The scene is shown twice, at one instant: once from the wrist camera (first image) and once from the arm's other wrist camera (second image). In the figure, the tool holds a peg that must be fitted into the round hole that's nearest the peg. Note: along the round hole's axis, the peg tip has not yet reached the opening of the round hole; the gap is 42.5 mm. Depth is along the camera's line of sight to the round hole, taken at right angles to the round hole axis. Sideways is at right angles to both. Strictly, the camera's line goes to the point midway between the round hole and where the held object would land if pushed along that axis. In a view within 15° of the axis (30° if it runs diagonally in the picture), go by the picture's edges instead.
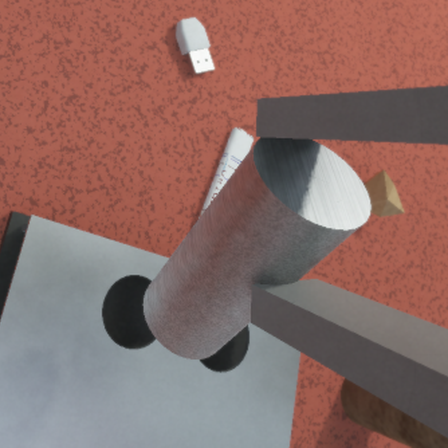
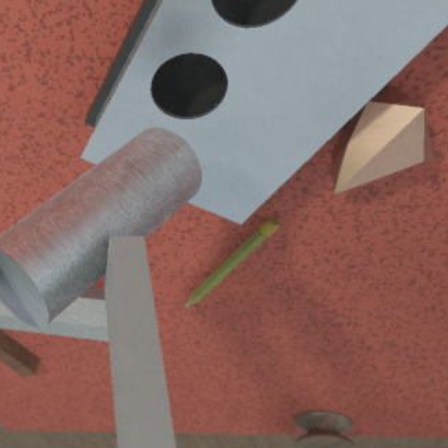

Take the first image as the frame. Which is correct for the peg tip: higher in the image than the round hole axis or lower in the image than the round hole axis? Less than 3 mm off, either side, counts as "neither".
Higher
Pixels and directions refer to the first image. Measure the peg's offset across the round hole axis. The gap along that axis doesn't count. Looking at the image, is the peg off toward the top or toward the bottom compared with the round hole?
It's off toward the top of the image.
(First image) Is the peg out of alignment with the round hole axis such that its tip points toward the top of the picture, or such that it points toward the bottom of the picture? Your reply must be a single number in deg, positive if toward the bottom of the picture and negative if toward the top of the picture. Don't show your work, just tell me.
30
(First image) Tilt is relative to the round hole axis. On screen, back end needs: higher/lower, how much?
Lower, 30°
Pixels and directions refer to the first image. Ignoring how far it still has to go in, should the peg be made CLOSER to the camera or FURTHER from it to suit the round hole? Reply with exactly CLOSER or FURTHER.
FURTHER
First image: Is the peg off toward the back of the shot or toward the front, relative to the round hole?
Toward the front
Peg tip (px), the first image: (184, 314)
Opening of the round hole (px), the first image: (134, 311)
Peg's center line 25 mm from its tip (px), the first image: (220, 275)
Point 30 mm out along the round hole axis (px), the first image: (173, 323)
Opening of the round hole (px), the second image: (188, 88)
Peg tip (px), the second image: (165, 166)
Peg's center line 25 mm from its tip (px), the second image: (117, 204)
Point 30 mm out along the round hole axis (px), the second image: (183, 137)
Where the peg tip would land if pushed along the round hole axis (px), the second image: (174, 92)
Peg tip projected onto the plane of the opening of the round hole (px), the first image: (127, 299)
